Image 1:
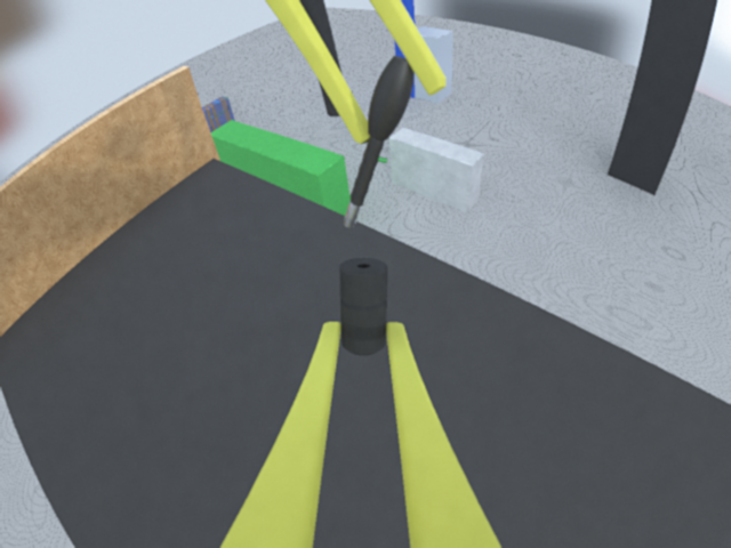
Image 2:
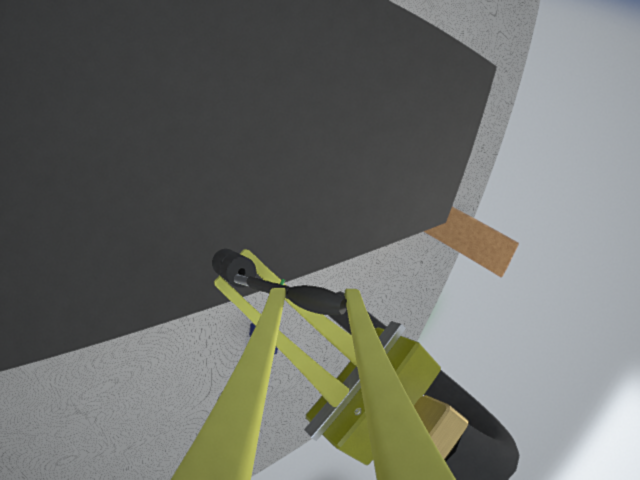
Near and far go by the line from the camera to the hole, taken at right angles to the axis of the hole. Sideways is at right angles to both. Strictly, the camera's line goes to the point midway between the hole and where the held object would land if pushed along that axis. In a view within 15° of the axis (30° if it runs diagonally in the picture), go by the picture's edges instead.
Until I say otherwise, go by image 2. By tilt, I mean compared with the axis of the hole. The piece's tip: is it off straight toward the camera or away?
Toward, by 21.7°.
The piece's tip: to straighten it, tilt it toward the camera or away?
Away, by 21.7°.
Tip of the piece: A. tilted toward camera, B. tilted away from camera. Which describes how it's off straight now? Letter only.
A
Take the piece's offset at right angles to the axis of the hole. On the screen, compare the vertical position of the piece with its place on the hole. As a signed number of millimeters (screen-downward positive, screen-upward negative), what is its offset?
+3.9 mm
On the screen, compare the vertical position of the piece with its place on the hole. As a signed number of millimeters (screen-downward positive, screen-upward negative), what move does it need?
-3.9 mm
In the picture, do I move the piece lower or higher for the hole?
Move it higher in the picture.
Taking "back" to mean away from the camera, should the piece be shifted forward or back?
back
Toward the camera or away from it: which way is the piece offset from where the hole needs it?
Toward
